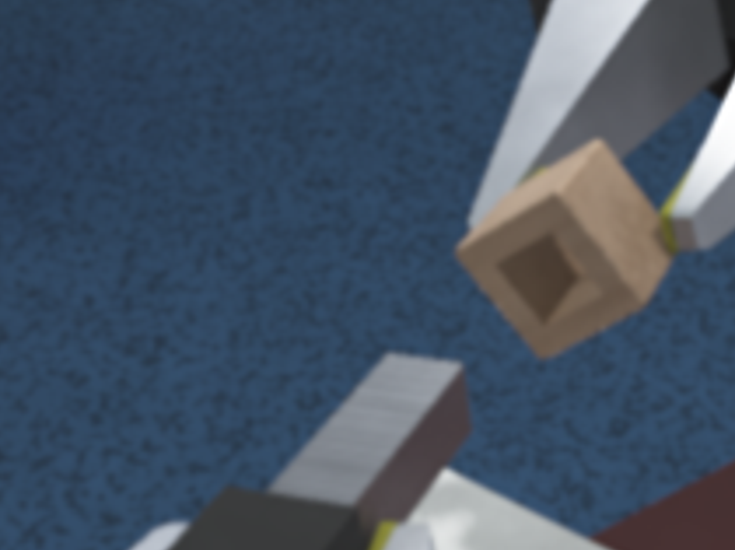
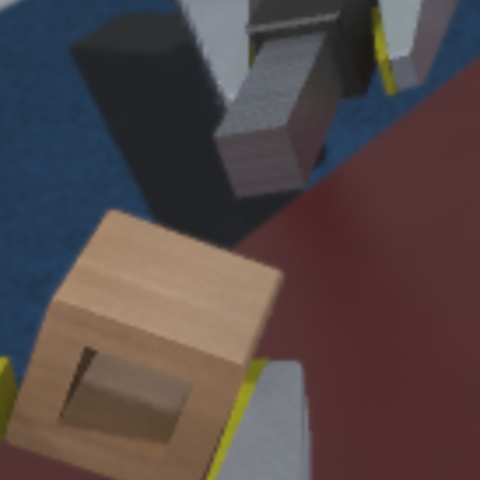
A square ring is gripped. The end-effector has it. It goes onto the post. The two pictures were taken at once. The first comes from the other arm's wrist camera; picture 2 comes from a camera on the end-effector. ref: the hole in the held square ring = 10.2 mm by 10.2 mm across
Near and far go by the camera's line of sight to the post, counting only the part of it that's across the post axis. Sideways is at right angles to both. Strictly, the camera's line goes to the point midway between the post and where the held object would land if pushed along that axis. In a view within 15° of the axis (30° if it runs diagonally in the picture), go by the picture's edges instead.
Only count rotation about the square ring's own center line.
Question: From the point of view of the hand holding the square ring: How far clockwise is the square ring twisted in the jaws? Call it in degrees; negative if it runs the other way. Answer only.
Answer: 25
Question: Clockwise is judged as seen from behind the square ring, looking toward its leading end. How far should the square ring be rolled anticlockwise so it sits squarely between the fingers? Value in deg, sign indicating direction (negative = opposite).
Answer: 25
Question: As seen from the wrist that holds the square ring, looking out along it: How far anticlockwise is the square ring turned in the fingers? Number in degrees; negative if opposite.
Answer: -25
